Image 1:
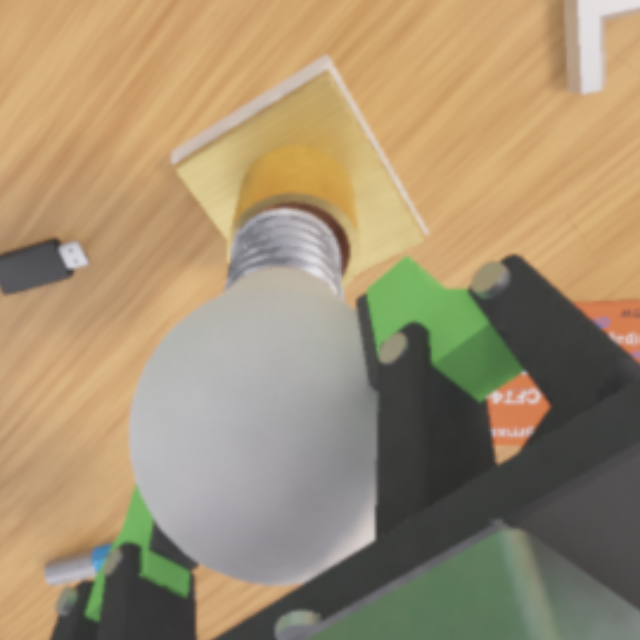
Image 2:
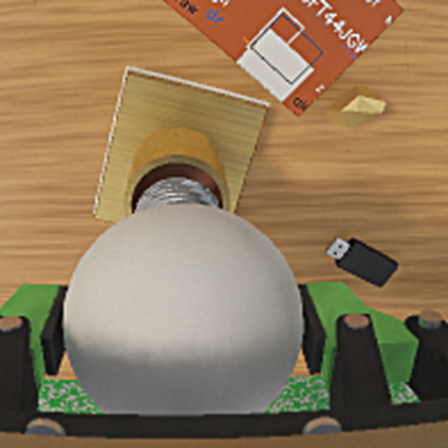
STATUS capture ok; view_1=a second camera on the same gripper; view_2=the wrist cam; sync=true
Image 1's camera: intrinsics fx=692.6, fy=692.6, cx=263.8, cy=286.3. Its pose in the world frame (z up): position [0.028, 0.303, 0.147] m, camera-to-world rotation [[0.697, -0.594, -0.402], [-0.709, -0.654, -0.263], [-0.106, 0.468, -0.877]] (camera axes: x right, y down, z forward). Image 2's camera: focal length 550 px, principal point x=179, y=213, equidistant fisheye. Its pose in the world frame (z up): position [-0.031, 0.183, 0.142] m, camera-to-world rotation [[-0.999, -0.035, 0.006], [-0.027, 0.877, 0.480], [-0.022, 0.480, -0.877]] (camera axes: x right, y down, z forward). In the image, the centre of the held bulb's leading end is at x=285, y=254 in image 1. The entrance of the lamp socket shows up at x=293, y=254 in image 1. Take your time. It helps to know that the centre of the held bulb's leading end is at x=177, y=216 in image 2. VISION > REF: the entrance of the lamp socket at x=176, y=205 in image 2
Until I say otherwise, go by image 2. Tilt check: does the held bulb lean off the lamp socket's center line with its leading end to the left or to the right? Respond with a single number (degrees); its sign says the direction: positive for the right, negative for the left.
-1
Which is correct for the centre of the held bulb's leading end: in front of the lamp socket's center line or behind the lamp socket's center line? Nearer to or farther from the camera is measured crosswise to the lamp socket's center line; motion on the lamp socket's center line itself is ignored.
Behind
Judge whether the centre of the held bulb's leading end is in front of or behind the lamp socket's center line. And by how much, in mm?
2.3 mm behind
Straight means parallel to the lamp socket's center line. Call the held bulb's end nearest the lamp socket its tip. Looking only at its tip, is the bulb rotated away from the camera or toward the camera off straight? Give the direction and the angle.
Away from the camera, 2°
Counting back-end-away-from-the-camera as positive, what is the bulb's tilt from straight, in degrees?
-2 degrees
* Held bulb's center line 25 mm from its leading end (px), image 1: x=281, y=318
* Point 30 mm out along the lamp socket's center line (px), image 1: x=289, y=326
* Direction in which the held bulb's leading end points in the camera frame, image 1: [0.06, -0.56, 0.82]
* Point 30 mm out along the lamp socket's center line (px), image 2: x=176, y=254
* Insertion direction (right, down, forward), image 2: [0.00, -0.41, 0.91]
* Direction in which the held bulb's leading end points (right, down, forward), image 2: [-0.02, -0.38, 0.93]
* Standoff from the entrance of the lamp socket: 2.8 mm
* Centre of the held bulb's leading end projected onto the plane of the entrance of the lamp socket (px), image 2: x=177, y=212
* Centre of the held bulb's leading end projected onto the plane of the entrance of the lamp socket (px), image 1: x=285, y=248
